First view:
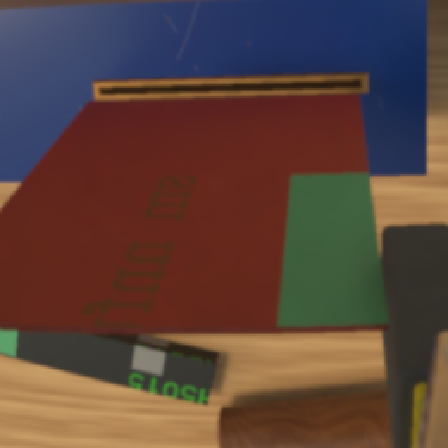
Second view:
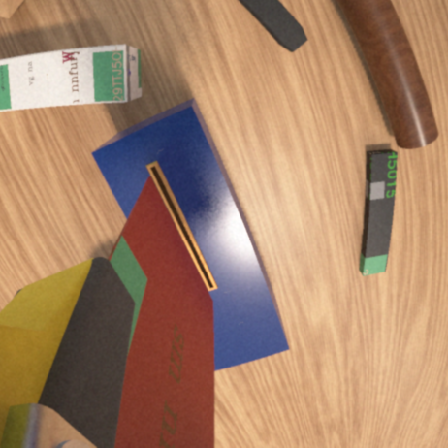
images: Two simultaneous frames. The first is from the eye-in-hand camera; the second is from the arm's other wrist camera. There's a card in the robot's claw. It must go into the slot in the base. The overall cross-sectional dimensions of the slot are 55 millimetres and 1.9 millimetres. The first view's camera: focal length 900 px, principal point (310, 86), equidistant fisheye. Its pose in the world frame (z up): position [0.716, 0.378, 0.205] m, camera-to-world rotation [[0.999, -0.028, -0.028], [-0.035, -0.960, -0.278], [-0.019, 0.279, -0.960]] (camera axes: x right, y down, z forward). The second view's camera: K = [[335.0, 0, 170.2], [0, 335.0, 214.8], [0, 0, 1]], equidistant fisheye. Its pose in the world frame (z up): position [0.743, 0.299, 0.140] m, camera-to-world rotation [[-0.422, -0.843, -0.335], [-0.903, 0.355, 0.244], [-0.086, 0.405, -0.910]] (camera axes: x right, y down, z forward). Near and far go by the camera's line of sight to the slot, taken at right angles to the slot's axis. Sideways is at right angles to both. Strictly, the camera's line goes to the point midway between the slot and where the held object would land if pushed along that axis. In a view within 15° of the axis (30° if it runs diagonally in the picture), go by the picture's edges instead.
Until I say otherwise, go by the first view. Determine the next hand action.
It's lined up and straight, so guide it straight in.
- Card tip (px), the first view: (221, 99)
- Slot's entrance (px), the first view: (228, 87)
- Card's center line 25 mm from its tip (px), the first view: (205, 142)
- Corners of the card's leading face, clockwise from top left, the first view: (95, 100), (351, 93), (352, 97), (95, 104)
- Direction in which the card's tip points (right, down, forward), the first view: [0.01, -0.28, 0.96]
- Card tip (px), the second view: (183, 244)
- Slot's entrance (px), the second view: (184, 232)
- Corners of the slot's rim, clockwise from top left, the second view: (150, 169), (155, 166), (214, 286), (209, 287)
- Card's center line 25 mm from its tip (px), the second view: (179, 286)
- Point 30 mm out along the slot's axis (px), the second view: (179, 278)
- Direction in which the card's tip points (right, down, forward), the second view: [0.09, -0.40, 0.91]
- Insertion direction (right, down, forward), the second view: [0.09, -0.41, 0.91]
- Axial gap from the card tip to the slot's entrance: 8.5 mm
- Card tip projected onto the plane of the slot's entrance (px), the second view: (185, 233)
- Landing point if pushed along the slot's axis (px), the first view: (226, 87)
